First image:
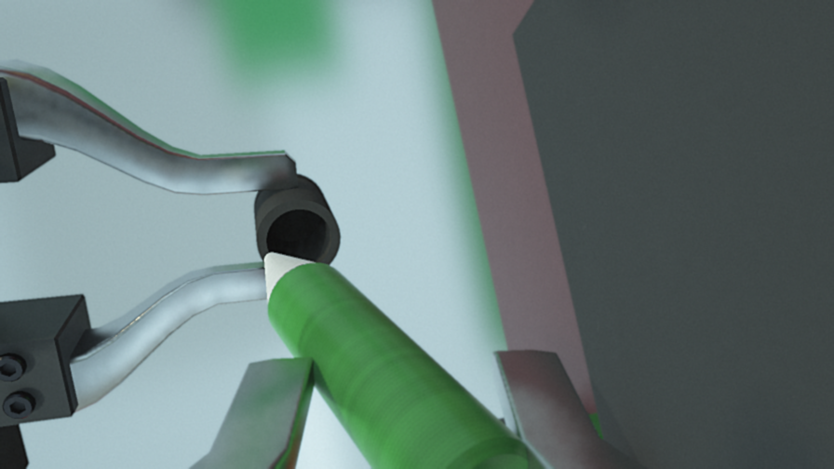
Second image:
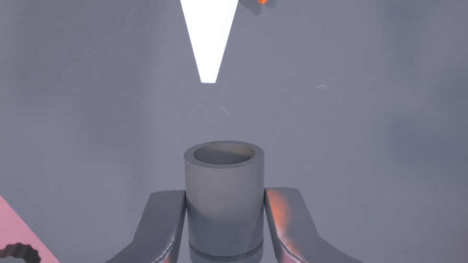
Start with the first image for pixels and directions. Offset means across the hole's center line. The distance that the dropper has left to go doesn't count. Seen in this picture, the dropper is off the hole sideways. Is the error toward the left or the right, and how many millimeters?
Toward the left, 5.5 mm

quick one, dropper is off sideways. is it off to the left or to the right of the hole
to the left

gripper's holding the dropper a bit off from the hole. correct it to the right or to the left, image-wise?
to the right

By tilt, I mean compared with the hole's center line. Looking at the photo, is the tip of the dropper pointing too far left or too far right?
It's pointing too far left.

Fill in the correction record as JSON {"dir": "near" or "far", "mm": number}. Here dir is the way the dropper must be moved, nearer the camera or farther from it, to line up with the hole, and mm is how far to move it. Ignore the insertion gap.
{"dir": "far", "mm": 3.0}

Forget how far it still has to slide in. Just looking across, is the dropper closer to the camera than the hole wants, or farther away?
closer

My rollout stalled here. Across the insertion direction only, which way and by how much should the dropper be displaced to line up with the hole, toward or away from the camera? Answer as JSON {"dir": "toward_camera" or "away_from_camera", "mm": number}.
{"dir": "away_from_camera", "mm": 3.0}

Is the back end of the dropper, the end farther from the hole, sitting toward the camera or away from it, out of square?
Away from it

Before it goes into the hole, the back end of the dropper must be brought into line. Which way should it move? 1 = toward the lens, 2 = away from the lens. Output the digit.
1

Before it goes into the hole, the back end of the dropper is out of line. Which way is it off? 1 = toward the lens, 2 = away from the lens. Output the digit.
2
